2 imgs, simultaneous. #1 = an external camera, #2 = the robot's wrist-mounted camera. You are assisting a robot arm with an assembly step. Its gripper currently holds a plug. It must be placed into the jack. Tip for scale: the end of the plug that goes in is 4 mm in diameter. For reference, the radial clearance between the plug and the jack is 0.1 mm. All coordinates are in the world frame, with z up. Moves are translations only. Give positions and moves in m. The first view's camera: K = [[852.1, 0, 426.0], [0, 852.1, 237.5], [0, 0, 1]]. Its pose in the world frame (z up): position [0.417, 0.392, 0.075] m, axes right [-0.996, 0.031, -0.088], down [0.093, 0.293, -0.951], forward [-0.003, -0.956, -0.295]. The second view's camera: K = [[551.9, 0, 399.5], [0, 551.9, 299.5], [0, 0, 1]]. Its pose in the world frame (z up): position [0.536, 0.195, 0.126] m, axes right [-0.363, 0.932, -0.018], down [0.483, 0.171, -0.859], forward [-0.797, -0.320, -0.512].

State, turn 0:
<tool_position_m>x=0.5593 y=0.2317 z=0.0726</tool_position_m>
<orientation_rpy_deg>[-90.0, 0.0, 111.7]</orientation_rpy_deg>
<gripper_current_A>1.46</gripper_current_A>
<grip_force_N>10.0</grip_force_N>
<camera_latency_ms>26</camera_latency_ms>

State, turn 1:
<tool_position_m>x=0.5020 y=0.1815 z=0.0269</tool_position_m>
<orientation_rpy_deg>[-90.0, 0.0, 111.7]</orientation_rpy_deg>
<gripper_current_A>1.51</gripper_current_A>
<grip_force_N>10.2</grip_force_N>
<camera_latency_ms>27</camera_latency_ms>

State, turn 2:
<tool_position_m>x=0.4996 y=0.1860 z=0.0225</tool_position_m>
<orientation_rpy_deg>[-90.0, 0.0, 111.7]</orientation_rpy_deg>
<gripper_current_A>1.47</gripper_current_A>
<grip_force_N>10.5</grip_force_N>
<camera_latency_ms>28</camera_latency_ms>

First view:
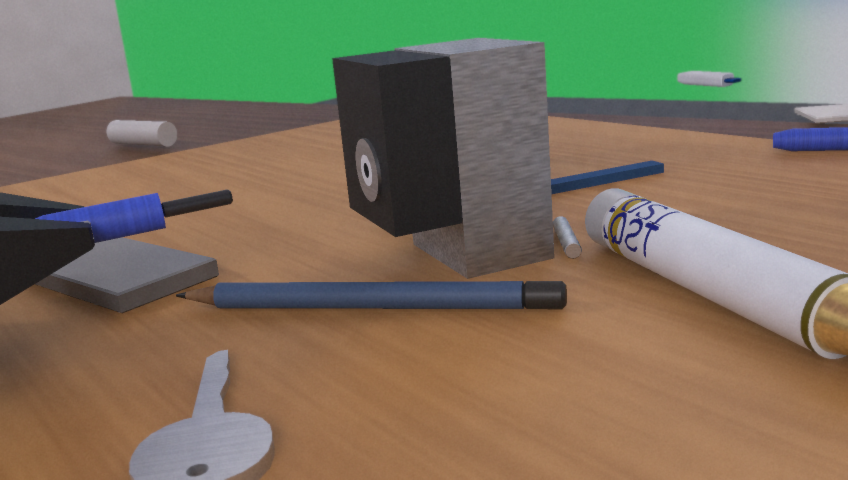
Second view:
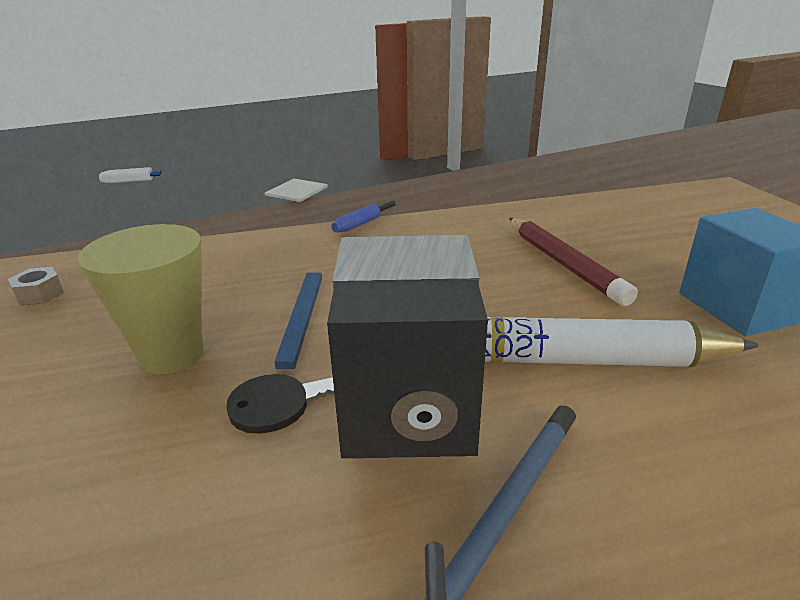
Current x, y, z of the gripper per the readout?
x=0.4996 y=0.1860 z=0.0225

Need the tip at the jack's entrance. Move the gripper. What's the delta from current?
x=-0.0351 y=-0.0142 z=0.0004

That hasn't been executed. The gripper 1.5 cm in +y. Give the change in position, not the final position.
x=0.0000 y=0.0150 z=0.0000

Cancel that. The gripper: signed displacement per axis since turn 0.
x=-0.0597 y=-0.0457 z=-0.0501
